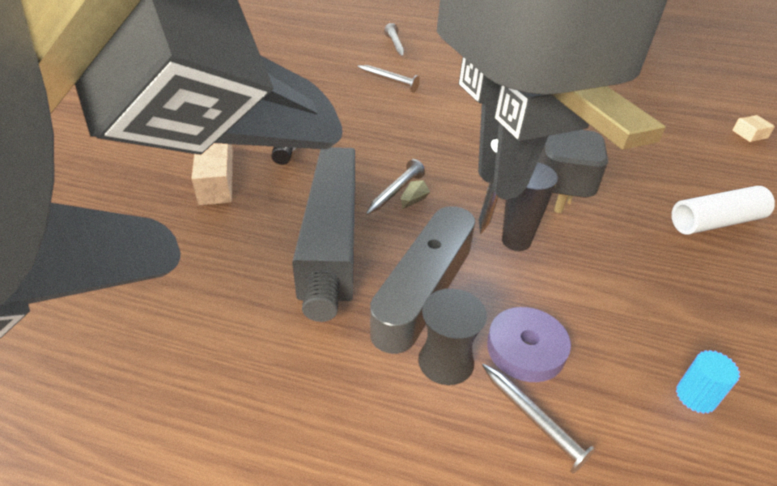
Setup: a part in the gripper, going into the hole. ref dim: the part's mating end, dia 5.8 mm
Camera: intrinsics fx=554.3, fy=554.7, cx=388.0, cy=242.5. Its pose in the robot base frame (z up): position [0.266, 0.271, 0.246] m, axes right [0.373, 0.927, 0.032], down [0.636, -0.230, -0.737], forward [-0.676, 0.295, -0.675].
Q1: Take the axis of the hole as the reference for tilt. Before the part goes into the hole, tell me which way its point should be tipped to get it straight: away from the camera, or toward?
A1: Toward
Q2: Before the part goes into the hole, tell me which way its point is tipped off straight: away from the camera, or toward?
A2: Away
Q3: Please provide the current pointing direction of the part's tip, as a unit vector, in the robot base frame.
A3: [-0.11, -0.01, -0.99]
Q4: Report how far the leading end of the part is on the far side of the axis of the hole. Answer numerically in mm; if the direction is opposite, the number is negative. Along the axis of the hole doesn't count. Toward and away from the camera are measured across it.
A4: 7.4
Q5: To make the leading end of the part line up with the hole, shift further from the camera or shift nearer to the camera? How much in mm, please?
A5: Nearer, 7.4 mm
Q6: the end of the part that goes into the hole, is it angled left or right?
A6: left
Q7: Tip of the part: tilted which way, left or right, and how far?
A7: 4° to the left
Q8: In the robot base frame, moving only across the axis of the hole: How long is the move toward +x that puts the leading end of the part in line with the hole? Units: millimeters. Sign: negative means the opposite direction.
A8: -5.2
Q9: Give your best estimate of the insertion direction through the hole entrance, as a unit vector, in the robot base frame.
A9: [0.00, 0.00, -1.00]
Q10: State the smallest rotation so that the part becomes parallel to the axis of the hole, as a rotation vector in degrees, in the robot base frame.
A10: [1, -6, 0]
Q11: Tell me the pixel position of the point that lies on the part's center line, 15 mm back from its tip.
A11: [487, 210]
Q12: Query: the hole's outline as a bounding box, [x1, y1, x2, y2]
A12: [427, 239, 441, 248]
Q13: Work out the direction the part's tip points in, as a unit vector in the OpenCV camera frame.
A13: [-0.08, 0.67, 0.74]
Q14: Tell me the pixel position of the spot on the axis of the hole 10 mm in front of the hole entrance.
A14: [436, 228]
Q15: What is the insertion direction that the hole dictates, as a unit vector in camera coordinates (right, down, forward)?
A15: [-0.03, 0.74, 0.68]
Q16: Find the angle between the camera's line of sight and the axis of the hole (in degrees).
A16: 48 degrees
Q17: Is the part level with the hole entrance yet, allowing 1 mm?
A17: No
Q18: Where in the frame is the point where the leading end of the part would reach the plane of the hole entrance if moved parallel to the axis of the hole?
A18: [479, 240]
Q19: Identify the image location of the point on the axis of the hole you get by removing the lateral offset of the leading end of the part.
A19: [435, 236]
